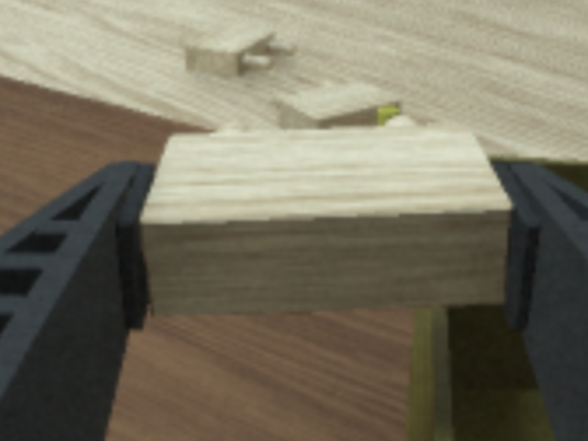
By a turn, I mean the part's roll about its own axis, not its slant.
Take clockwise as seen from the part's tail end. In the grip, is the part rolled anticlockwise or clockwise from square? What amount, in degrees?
2.5° anticlockwise
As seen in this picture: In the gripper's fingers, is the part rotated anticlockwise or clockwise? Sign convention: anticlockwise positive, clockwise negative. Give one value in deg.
2.5
